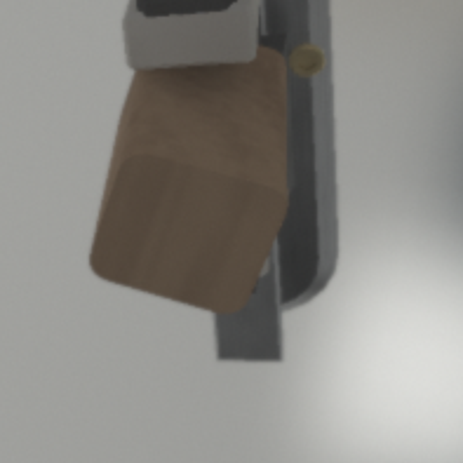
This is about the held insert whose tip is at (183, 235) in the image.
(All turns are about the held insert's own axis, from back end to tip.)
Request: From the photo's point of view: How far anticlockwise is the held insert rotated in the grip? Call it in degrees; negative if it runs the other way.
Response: -21
